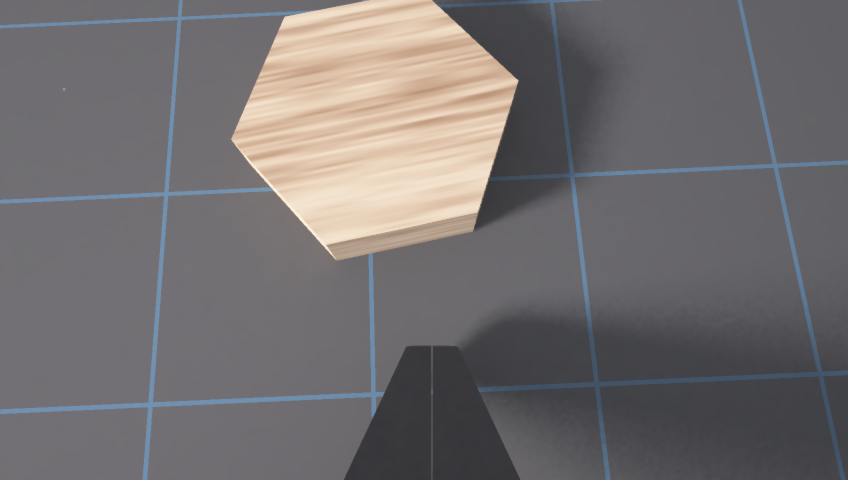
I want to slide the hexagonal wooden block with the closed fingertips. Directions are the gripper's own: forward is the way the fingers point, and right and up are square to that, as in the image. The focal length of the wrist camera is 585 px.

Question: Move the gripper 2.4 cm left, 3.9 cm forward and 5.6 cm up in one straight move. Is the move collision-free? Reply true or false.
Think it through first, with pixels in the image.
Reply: Path of the gripper's tip: (432, 361) to (312, 24)
Height above the table: 0.6 cm to 2.3 cm
After 2.5 cm, a finger hits the hexagonal wooden block at (369, 234).
Answer: false
